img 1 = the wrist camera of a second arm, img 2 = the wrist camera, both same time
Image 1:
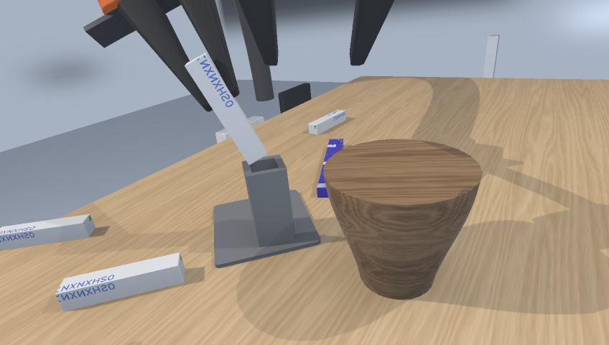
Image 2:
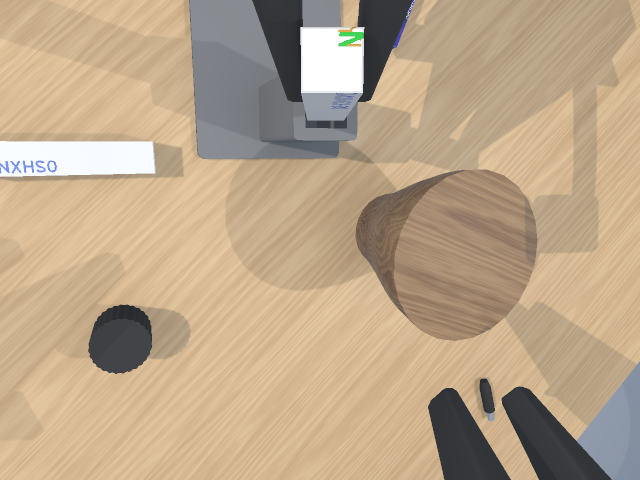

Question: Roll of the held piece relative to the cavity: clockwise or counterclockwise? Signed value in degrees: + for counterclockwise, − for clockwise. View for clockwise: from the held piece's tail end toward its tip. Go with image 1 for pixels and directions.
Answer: 0
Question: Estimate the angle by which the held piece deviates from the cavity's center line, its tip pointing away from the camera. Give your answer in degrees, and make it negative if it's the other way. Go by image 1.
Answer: 0
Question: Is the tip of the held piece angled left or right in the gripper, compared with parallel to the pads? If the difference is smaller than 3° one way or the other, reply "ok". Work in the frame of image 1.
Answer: ok
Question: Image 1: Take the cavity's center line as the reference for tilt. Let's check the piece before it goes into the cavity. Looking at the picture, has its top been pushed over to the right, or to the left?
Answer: Left
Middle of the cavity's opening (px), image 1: (263,164)
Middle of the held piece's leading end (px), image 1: (257,156)
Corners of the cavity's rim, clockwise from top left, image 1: (248,162), (274,157), (278,167), (251,172)
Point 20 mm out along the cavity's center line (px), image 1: (259,141)
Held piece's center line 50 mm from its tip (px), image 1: (223,101)
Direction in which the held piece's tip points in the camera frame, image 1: [0.44, 0.78, 0.44]
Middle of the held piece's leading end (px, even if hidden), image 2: (325,101)
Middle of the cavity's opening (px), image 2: (326,104)
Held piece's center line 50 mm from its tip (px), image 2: (328,82)
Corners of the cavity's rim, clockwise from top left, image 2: (305,79), (347,82), (346,128), (305,127)
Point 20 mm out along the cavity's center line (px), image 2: (344,100)
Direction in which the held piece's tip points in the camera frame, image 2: [0.00, -0.18, 0.98]
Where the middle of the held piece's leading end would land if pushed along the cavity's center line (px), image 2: (319,103)
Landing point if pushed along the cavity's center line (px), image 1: (259,165)
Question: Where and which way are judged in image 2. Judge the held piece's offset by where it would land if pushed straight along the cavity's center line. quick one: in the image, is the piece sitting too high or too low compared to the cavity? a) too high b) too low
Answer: a
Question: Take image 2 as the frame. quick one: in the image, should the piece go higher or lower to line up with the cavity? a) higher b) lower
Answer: b
